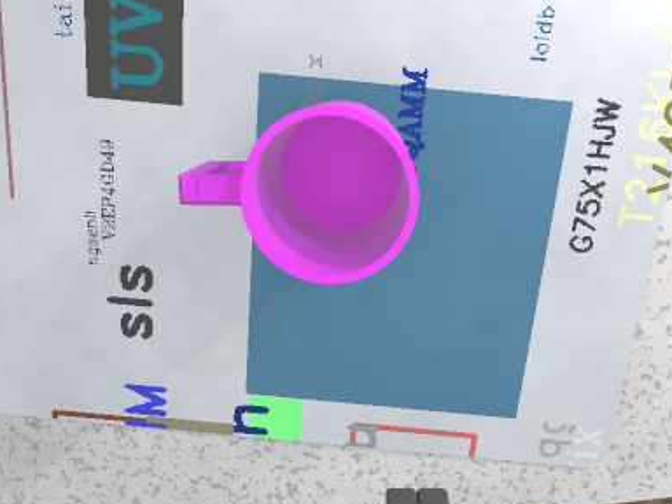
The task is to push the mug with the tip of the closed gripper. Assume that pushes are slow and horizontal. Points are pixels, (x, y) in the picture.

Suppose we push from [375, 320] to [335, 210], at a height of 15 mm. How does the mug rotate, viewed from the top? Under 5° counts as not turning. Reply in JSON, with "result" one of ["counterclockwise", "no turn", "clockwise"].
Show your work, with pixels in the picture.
In the picture, it goes mostly up.
The center of mass is at [322, 180]. Projected to the push's height, it's at [326, 173].
The push's line passes through the center of mass.
Pushing up, through the center of mass, slides it with almost no turn.
Answer: {"result": "no turn"}
